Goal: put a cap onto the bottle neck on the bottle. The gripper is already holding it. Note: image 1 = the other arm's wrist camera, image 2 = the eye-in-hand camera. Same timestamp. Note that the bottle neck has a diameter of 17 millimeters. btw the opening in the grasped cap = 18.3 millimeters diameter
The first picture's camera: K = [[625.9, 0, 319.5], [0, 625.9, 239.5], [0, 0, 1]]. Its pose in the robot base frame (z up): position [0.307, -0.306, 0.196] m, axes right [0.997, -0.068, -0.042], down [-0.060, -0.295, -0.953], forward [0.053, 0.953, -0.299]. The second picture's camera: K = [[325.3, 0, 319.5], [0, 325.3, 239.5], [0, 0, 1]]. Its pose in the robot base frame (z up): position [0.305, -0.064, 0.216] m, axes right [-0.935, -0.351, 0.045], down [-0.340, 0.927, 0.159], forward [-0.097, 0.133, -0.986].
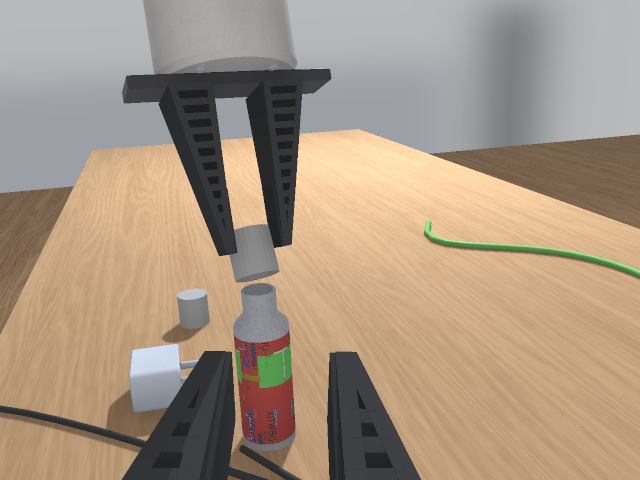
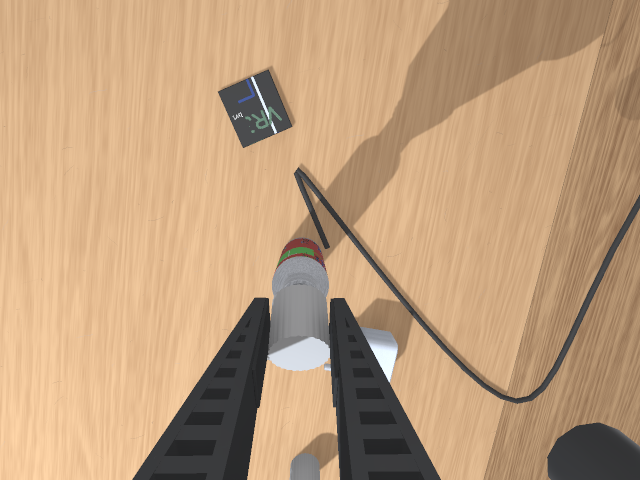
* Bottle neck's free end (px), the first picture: (258, 289)
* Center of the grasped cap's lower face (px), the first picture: (257, 276)
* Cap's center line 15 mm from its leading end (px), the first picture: (250, 246)
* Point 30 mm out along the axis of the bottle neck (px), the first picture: (253, 230)
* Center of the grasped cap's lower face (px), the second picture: (299, 303)
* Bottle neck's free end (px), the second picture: (299, 298)
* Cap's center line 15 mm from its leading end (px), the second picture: (299, 334)
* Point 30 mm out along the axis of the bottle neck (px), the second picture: (298, 329)
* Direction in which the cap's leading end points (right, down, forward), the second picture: [-0.05, -0.63, 0.78]
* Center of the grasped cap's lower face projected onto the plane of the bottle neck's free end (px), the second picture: (299, 297)
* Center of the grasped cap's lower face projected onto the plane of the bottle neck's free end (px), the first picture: (258, 289)
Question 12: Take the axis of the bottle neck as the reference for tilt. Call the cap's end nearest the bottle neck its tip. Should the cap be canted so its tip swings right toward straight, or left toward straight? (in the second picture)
Right
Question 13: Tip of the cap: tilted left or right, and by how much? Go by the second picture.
Left by 2°
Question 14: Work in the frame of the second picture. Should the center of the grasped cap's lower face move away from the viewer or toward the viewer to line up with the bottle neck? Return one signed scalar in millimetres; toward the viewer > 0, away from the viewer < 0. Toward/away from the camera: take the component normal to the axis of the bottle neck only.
-1
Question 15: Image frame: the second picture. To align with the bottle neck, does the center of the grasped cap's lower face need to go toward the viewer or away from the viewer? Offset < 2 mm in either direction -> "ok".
ok
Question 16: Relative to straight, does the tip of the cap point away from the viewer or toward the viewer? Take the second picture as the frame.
toward
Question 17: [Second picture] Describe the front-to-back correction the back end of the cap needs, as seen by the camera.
Leaning toward the camera
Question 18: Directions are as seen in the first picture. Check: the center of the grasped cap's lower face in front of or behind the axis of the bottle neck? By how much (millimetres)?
1 mm in front
